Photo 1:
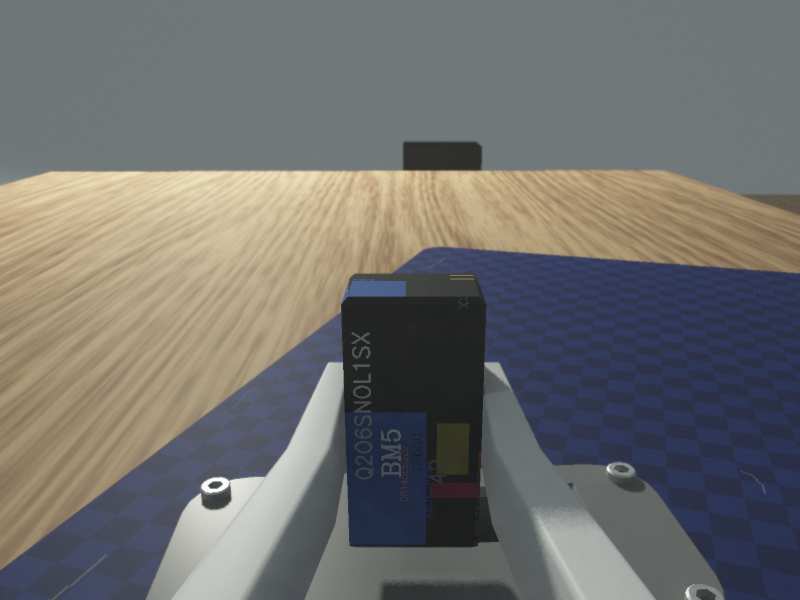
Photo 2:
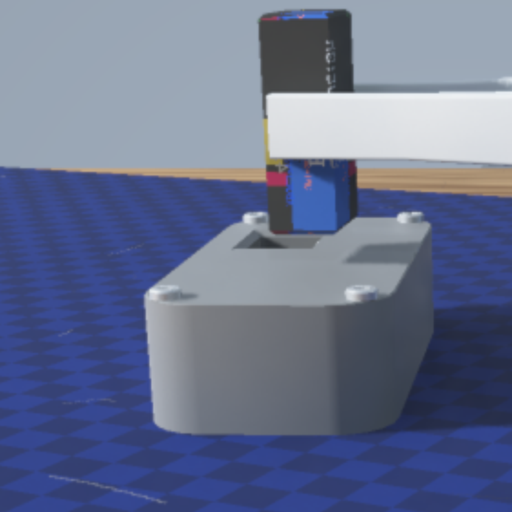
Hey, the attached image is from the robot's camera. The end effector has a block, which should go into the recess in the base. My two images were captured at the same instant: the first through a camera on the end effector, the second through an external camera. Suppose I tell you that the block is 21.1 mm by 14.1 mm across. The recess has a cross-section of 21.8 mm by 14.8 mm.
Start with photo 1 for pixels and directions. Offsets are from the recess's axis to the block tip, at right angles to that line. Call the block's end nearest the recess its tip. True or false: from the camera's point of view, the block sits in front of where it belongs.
True
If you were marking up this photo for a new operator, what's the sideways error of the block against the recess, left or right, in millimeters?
Left, 20 mm
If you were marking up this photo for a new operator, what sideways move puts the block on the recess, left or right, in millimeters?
Right, 20 mm
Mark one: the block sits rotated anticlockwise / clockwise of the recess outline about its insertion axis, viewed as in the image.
clockwise
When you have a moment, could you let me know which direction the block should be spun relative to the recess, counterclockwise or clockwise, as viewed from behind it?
Counterclockwise
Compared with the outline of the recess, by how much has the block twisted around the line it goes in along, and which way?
Clockwise, 4°.
